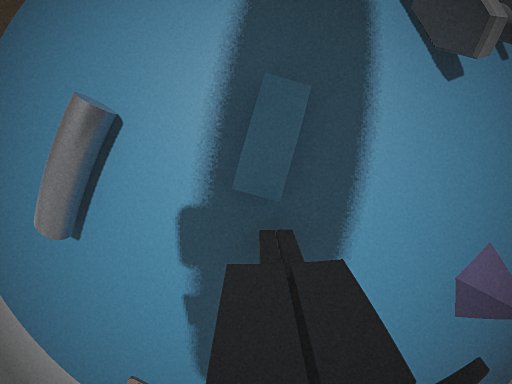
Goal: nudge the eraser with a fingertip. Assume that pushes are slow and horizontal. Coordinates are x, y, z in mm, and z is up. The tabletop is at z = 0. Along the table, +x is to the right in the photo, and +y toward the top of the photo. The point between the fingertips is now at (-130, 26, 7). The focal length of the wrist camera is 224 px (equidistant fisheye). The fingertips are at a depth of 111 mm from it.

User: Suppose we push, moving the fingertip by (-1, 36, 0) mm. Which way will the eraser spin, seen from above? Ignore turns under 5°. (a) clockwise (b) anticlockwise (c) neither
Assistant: c

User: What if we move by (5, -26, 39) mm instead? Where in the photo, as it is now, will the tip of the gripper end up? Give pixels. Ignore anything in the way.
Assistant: (293, 339)

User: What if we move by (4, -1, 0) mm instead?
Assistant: (283, 249)
